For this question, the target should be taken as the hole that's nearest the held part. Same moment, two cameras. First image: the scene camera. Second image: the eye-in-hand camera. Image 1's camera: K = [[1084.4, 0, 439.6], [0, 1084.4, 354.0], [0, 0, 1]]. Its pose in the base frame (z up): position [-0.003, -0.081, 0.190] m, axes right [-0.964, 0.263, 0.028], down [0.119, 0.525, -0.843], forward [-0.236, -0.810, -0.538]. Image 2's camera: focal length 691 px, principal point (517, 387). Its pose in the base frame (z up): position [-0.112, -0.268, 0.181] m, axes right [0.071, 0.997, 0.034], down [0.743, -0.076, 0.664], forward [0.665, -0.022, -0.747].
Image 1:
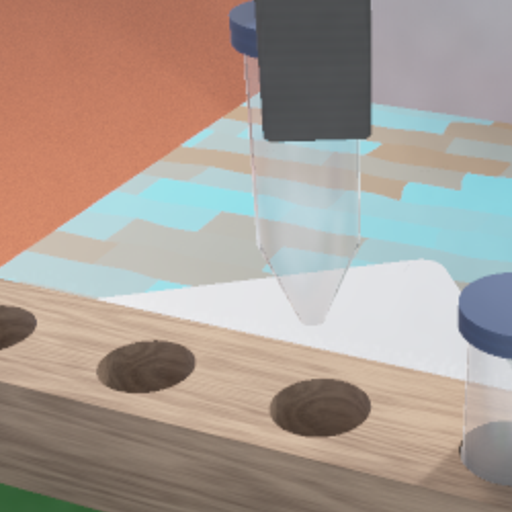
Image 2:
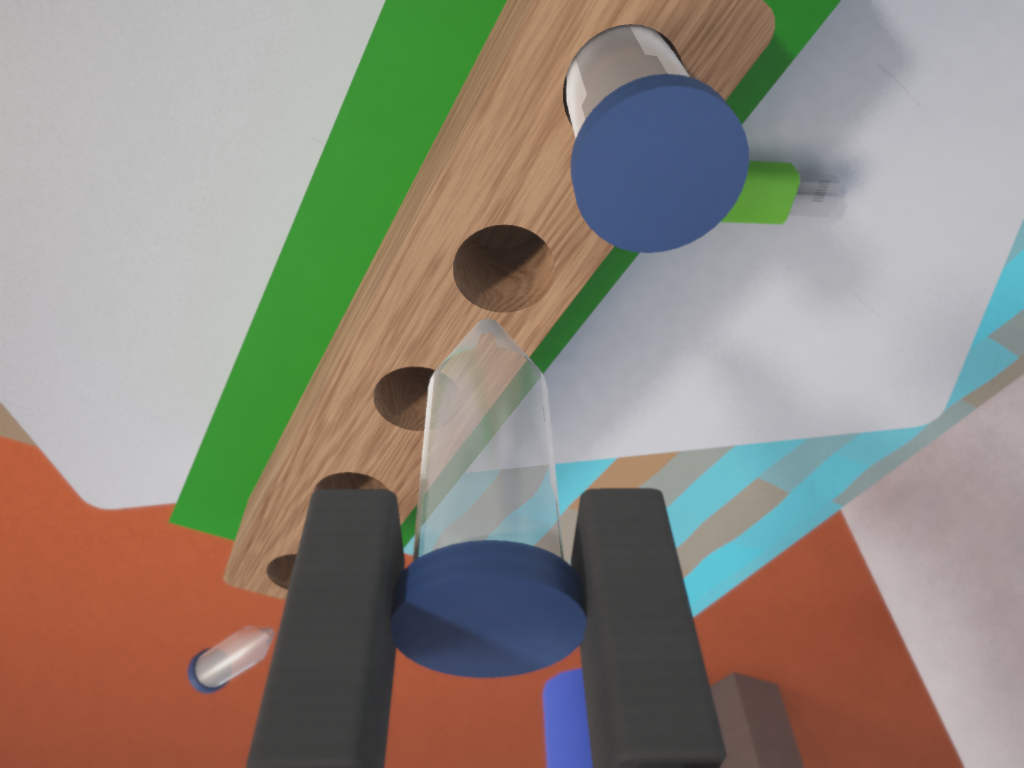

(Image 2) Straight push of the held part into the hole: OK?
Not yet. Move the held part 4 mm right and 1 mm closer to the camera. Then push it straight in.
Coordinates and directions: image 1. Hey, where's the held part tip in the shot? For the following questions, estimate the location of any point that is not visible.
(312, 319)
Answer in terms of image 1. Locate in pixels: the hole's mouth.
(320, 406)
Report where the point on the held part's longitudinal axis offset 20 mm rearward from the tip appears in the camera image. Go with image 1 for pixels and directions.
(308, 233)
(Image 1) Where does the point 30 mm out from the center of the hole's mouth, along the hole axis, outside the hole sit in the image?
(315, 285)
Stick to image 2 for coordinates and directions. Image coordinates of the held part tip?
(487, 329)
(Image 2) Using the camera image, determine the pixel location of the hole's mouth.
(504, 270)
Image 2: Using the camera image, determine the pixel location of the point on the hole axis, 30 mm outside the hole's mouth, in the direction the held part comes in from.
(507, 358)
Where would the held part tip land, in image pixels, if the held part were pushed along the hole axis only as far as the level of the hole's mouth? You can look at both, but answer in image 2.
(487, 273)
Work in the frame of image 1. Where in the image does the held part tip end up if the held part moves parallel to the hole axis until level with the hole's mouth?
(315, 397)
